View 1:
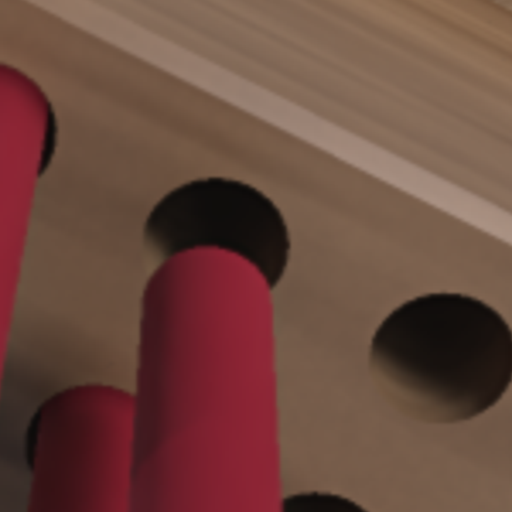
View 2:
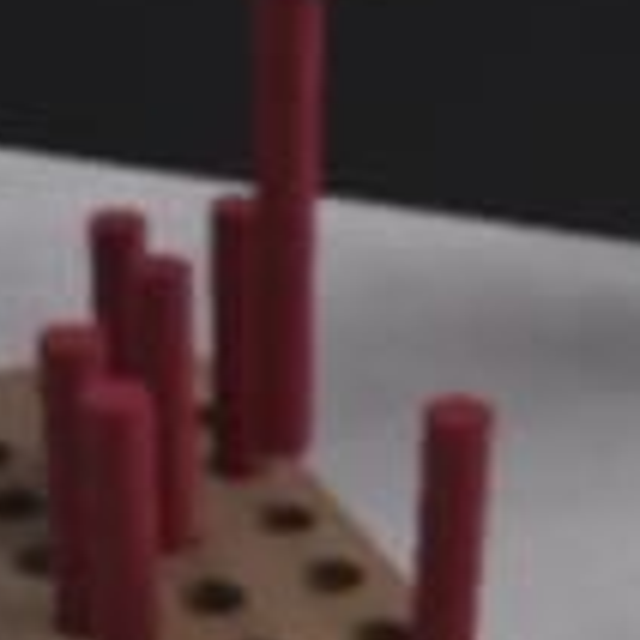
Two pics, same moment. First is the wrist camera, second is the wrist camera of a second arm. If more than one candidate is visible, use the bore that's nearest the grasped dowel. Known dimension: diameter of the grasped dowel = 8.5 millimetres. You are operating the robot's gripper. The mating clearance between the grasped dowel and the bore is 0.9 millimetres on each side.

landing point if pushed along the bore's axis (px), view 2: (282, 516)
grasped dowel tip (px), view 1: (206, 306)
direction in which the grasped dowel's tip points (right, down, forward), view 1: [0.09, -0.39, 0.92]
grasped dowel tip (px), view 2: (283, 446)
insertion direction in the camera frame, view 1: [0.08, -0.39, 0.92]
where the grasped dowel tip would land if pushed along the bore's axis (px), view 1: (207, 237)
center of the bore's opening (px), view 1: (215, 246)
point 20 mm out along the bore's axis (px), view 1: (215, 374)
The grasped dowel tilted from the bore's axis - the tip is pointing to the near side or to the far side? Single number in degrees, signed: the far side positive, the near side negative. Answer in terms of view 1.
0.0
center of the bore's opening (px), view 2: (282, 518)
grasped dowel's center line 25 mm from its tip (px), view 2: (284, 281)
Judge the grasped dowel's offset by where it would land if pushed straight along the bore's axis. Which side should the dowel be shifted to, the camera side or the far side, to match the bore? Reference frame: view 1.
The far side, 0.6 mm.
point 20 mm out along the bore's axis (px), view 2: (284, 394)
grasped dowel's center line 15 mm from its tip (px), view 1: (205, 413)
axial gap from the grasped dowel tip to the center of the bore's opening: 11.4 mm
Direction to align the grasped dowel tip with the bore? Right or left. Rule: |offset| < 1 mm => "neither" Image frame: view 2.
neither
